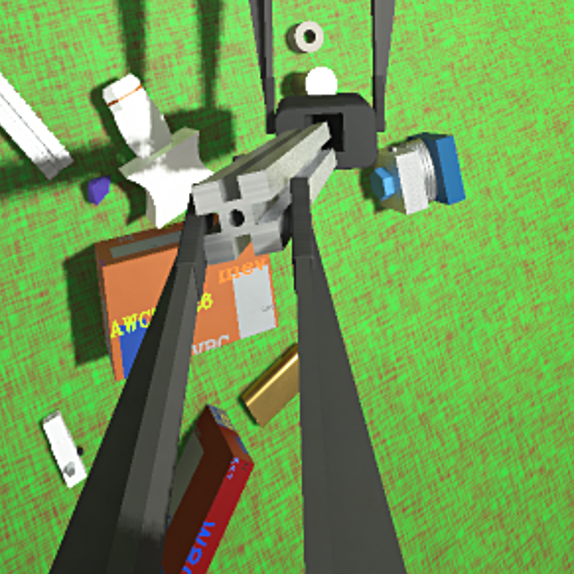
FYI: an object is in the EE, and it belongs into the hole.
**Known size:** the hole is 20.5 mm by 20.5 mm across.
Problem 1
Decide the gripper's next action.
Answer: Swing the object's tail end 10° to the right and 4° toward the bottom of the picture, pivoting on its tip. Twist it 11° clockwise, as seen from its tail end. Shift the object 7.7 mm to the right. Then slide it straight in.
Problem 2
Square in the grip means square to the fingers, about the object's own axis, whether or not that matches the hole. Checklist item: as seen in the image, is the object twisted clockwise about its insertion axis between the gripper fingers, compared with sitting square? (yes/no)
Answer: No
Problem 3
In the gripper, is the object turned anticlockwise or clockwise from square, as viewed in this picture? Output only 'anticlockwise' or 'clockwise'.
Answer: anticlockwise
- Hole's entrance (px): x=324, y=133
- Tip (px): x=311, y=147
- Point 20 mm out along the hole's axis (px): x=326, y=141
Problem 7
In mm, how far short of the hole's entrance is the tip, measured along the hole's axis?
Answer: Can't tell exactly when looking along the axis: about 10 to 42 mm. A look from the side would settle it.
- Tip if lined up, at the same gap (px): x=327, y=146
